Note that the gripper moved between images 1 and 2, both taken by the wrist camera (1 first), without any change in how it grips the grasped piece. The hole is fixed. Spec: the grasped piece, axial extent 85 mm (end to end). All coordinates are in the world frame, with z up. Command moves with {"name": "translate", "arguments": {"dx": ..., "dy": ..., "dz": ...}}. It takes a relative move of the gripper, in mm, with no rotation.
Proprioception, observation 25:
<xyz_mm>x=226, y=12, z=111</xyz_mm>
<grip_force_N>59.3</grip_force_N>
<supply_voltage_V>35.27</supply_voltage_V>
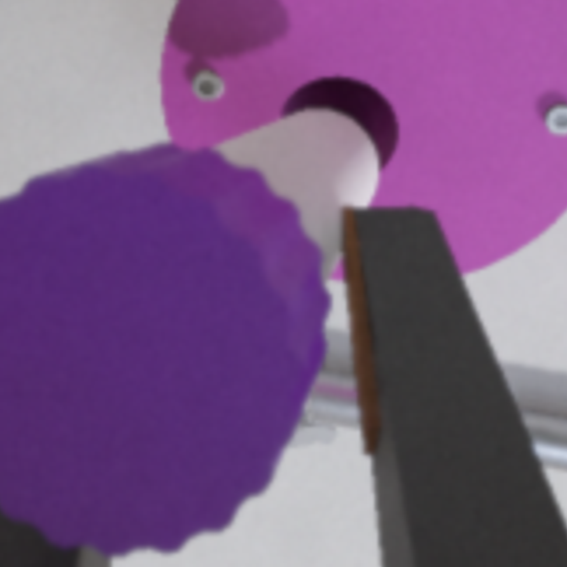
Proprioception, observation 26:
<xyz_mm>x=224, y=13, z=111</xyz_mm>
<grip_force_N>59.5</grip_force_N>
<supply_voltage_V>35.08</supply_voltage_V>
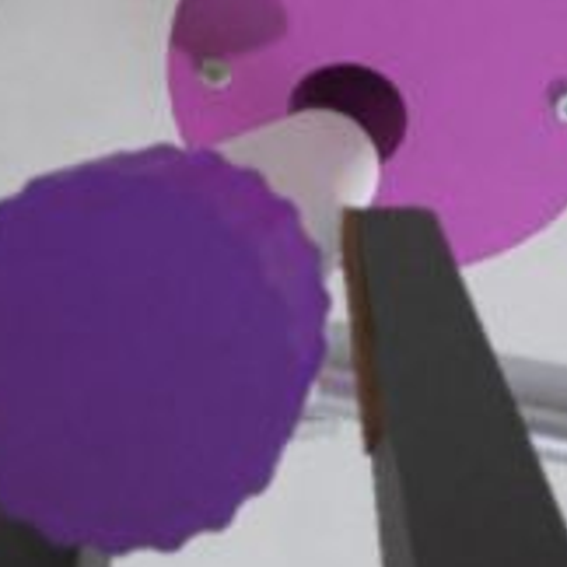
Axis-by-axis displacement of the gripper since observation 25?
x=-2, y=1, z=0
